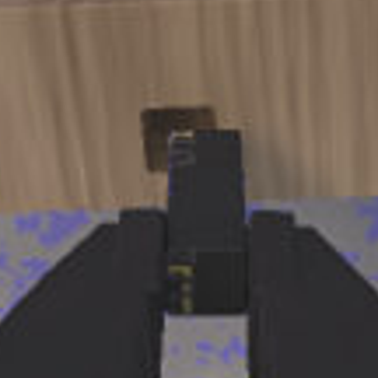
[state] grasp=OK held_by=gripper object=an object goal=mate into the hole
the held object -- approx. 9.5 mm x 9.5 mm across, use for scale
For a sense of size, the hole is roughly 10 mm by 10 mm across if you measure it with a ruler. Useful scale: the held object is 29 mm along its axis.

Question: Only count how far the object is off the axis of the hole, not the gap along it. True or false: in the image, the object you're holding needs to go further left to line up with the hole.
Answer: True
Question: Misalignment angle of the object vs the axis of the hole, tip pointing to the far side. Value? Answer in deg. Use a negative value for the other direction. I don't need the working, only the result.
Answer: +0.2
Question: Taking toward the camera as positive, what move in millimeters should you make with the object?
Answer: 1 mm
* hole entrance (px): (180, 139)
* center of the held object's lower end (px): (205, 159)
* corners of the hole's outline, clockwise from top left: (139, 108), (215, 105), (219, 170), (146, 173)
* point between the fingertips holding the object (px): (206, 255)
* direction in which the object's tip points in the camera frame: [-0.04, -0.52, 0.85]
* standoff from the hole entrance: 3 mm
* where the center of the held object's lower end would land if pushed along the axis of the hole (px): (205, 147)
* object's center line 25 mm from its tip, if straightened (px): (202, 267)
